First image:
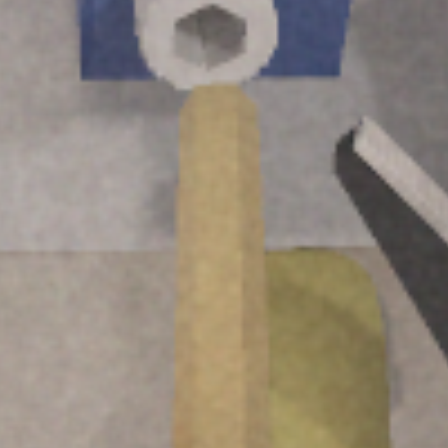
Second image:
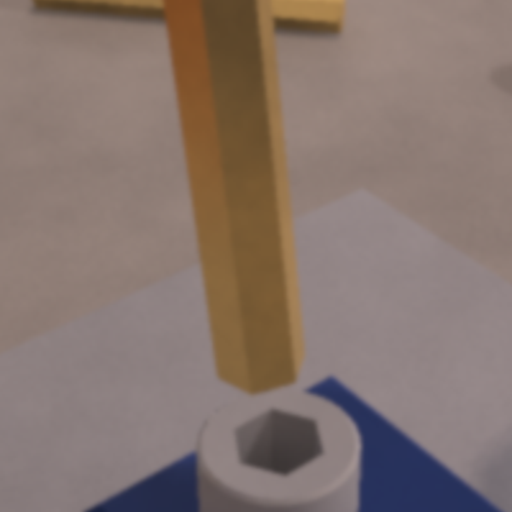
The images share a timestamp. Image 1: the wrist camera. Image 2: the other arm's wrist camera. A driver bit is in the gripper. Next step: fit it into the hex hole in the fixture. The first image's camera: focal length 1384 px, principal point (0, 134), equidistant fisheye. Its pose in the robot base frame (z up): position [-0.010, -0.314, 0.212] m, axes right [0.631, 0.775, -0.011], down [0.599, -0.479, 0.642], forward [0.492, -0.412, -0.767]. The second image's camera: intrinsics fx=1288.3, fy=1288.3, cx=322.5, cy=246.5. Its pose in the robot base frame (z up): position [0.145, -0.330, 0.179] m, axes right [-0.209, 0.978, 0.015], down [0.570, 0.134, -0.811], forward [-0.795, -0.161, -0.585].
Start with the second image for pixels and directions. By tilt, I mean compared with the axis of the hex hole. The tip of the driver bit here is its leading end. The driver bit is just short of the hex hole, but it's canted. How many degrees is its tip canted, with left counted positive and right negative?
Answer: -5°
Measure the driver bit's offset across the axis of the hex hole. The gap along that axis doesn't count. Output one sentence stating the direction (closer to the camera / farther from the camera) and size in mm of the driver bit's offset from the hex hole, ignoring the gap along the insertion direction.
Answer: The driver bit is 1 mm closer to the camera.
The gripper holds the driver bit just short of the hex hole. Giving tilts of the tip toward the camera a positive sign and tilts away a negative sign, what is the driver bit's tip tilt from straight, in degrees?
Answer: +3°
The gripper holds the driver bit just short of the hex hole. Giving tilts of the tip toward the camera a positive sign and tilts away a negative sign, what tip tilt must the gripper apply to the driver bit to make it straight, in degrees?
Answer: -3°
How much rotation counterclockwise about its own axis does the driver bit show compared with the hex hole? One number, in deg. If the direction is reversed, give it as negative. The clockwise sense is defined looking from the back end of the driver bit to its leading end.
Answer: -21
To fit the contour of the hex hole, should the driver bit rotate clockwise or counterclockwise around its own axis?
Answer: Counterclockwise
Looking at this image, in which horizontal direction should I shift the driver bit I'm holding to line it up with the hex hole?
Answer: To the right.
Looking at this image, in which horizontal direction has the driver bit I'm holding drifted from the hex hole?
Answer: To the left.
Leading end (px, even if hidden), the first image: (218, 106)
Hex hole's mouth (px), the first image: (209, 37)
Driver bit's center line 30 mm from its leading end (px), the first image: (221, 346)
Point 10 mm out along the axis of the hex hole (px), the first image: (220, 99)
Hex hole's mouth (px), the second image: (278, 441)
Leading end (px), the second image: (262, 370)
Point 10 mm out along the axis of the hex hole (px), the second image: (277, 354)
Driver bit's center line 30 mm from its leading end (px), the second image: (221, 33)
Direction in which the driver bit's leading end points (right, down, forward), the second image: [0.07, 0.84, 0.54]
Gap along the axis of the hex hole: 9 mm
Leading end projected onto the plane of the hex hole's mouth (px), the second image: (263, 449)
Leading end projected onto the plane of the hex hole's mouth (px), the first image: (208, 50)
